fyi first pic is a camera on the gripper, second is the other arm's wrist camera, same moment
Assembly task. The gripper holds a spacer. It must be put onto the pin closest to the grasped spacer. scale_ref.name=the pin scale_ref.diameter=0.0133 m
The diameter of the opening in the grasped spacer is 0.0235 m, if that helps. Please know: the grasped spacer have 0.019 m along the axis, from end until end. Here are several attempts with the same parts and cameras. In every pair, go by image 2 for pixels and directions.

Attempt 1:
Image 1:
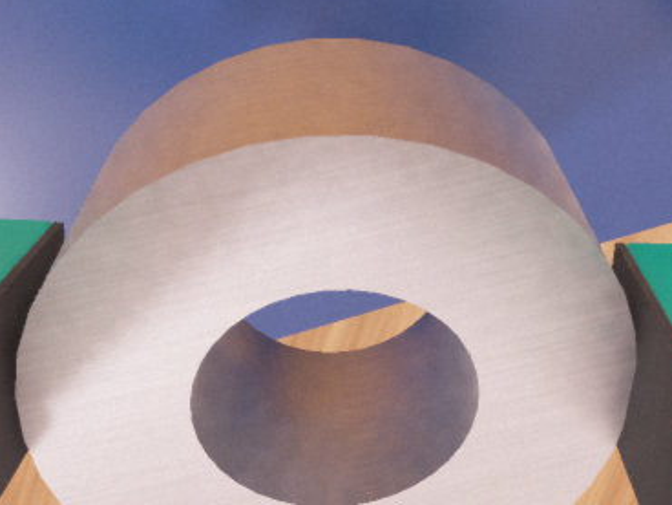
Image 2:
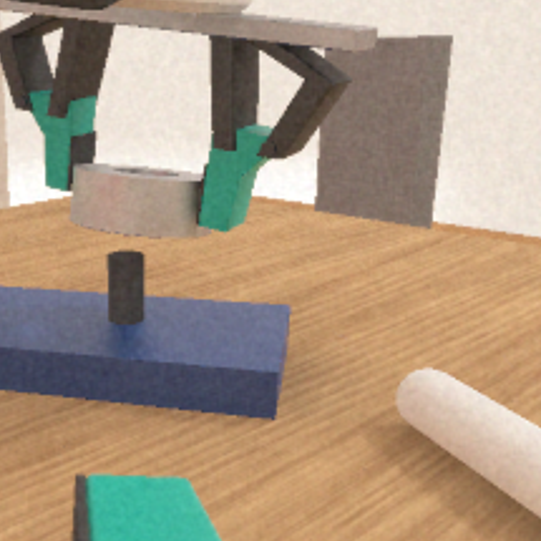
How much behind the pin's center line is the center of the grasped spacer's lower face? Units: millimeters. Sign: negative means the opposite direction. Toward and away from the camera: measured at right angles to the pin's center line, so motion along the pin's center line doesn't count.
-3.0

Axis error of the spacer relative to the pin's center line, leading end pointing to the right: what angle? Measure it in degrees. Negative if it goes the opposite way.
-5.8

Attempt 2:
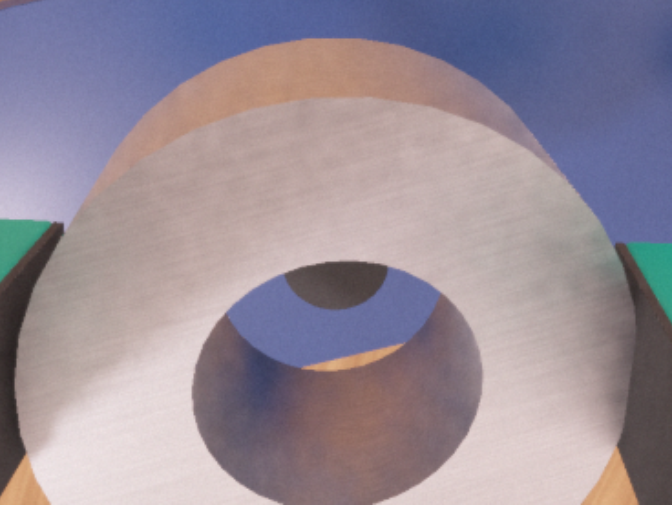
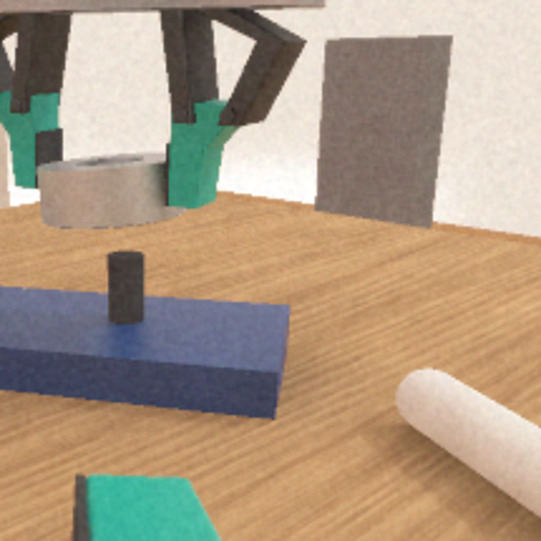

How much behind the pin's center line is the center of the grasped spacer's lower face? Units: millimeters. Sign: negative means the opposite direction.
-6.6

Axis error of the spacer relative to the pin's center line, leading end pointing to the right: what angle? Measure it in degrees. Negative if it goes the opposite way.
3.8

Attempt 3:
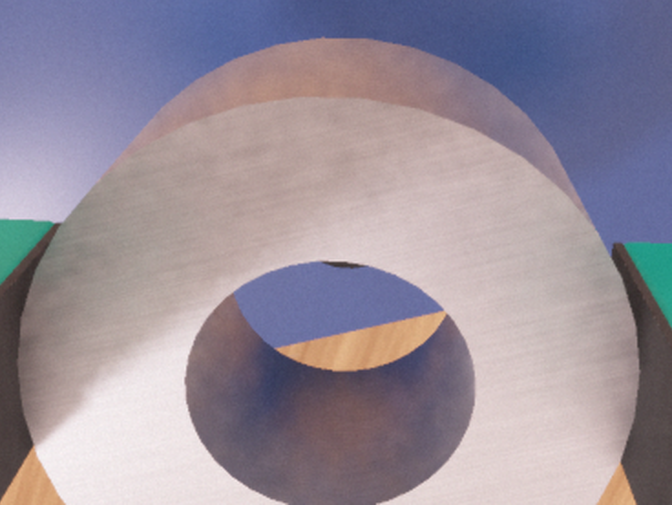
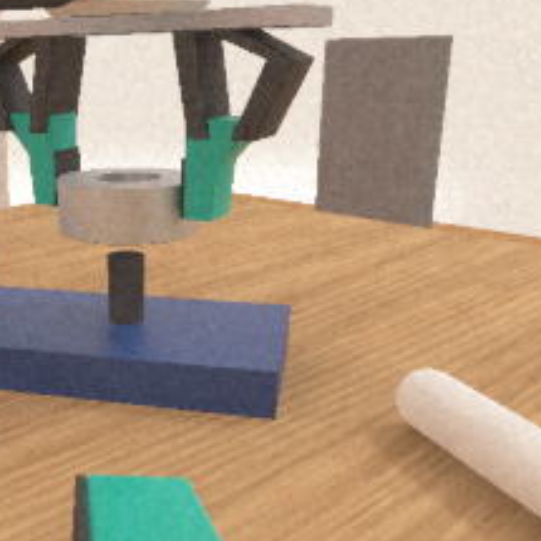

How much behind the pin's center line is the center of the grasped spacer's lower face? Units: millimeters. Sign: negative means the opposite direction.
1.7

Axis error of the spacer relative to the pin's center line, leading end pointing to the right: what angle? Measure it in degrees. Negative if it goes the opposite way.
0.0
